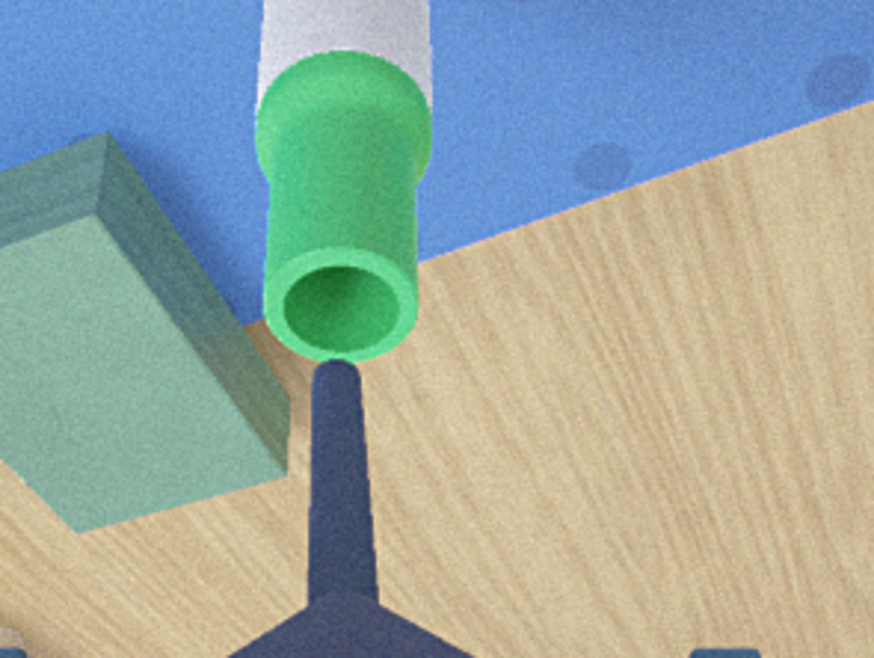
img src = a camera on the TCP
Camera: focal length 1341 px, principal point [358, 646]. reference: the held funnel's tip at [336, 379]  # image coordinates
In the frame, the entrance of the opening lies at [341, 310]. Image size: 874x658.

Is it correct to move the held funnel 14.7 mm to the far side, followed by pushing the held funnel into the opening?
Not yet. Swing the held funnel's tail end 12.1° to the far side, pivoting on its tip. Then make that move, and guide it straight in.
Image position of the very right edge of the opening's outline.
[399, 311]
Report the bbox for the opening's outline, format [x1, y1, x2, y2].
[282, 265, 399, 352]
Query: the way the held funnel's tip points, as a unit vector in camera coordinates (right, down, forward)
[-0.03, -0.72, 0.70]
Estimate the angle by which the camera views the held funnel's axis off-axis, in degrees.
34.6
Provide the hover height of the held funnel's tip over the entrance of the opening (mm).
26.2
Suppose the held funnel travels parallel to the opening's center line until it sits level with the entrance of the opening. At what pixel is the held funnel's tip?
[339, 222]
